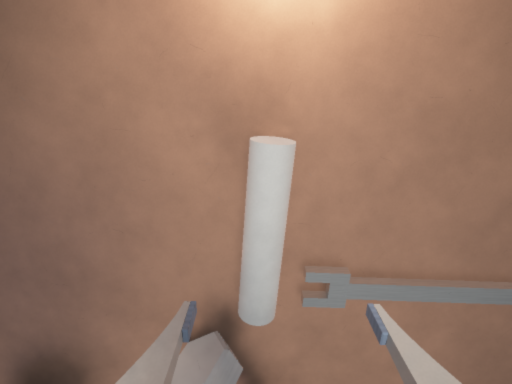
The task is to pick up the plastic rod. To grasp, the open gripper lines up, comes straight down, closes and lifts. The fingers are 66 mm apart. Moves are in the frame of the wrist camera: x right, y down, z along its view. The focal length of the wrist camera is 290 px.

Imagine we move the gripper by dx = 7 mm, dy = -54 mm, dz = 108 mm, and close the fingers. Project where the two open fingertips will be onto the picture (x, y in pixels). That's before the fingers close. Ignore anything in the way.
[235, 179] and [321, 180]

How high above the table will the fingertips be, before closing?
9 mm

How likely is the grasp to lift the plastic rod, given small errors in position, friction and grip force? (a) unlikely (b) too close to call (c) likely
c

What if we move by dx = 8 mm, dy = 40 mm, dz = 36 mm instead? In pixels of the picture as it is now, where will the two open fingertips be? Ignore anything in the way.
[226, 356] and [354, 357]

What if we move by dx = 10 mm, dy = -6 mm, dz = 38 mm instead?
[231, 264] and [357, 266]

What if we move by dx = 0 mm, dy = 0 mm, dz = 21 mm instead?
[206, 287] and [348, 289]

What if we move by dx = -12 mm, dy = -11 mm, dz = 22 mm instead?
[181, 263] and [323, 264]

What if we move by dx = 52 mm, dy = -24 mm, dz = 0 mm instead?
[329, 245] and [499, 247]
